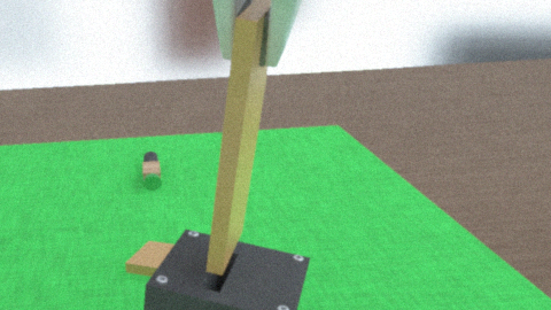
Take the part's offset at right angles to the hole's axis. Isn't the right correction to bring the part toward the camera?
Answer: Yes
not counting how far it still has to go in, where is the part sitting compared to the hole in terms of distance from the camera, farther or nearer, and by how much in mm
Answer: farther, 2.9 mm
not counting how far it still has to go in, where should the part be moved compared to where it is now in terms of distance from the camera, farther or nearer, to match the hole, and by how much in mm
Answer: nearer, 2.9 mm
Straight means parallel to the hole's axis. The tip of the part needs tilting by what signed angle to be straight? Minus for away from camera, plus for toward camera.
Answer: +7°
